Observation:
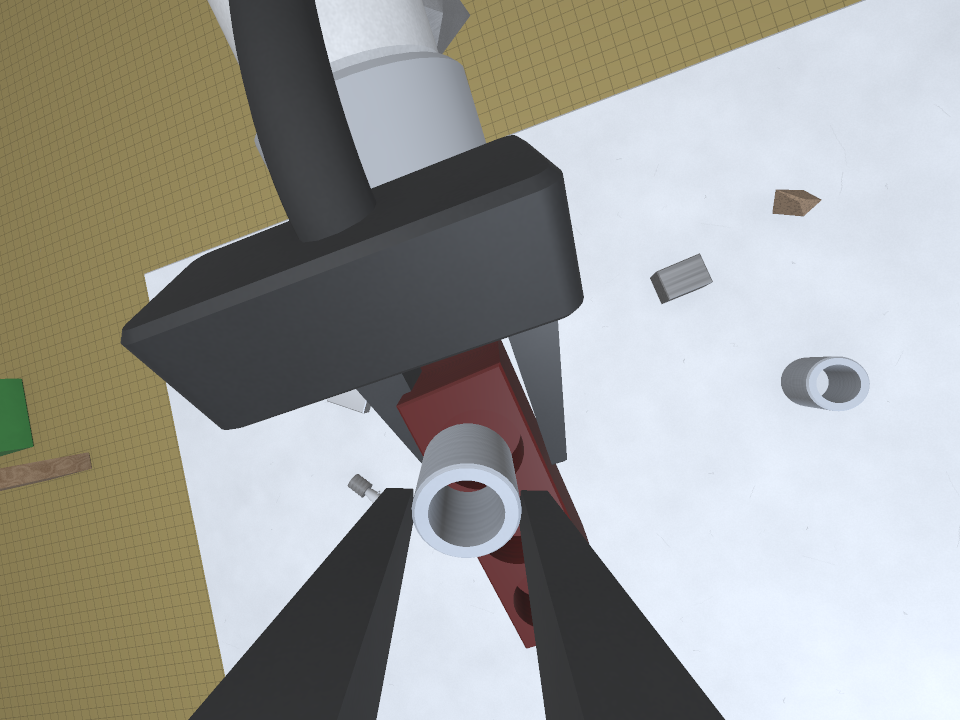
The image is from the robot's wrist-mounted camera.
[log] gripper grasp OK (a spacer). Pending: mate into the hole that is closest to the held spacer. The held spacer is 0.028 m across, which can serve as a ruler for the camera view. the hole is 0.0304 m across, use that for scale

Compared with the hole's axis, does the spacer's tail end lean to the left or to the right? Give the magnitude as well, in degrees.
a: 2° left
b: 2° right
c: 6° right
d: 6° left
b
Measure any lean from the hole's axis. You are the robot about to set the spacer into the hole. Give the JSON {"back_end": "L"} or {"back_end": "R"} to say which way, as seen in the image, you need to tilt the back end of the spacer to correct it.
{"back_end": "L"}
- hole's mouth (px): (479, 450)
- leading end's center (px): (467, 464)
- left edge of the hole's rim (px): (435, 447)
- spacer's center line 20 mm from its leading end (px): (466, 504)
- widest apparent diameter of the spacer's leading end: 89 px
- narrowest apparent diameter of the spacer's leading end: 79 px
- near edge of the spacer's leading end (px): (470, 423)
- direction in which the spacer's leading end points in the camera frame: [-0.02, -0.26, 0.96]
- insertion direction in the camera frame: [0.02, -0.27, 0.96]
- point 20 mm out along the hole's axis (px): (478, 484)
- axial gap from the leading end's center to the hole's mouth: 12 mm
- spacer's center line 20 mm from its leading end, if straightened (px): (463, 504)
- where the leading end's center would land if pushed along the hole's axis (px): (469, 447)
